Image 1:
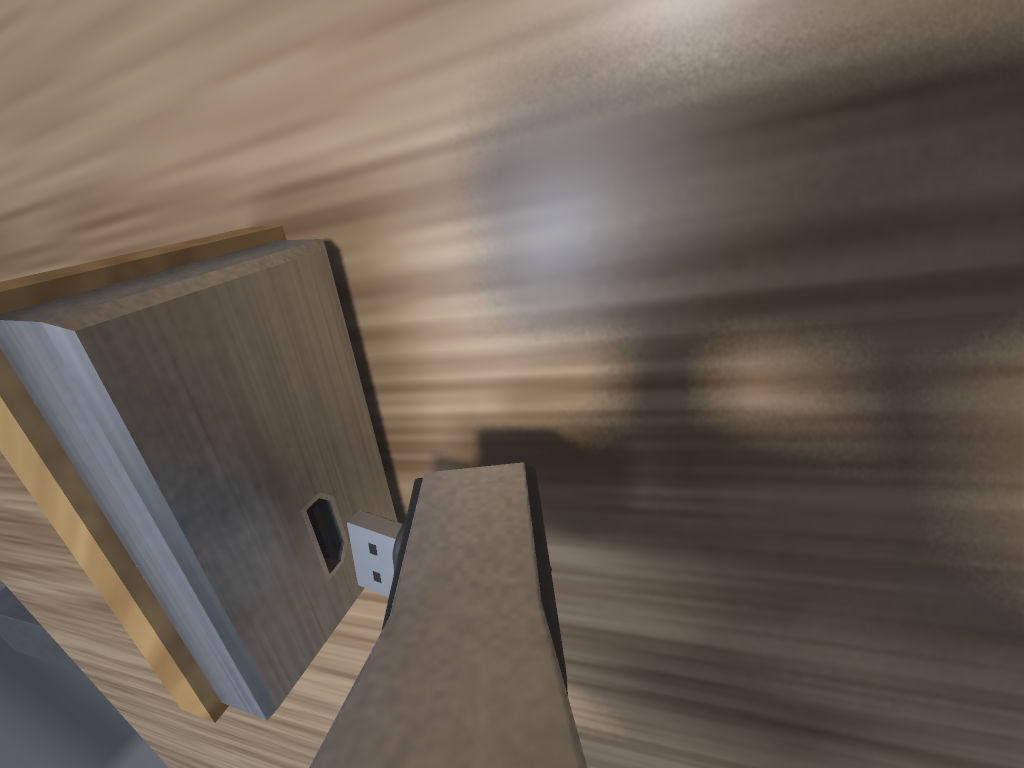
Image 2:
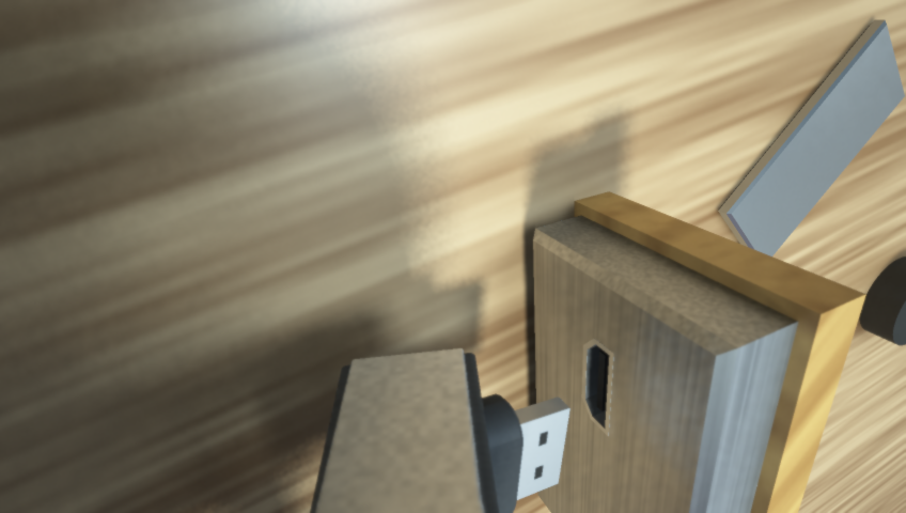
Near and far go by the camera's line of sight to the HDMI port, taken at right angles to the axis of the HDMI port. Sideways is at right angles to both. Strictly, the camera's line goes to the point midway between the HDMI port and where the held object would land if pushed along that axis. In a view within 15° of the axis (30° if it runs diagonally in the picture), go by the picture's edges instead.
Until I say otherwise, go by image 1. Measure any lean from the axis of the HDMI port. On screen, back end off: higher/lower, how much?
Lower, 6°
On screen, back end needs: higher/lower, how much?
Higher, 6°
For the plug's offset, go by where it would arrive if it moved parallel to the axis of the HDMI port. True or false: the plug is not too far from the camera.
True
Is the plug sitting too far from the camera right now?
No
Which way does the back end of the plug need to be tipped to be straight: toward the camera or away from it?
The back end needs to be tipped toward the camera.
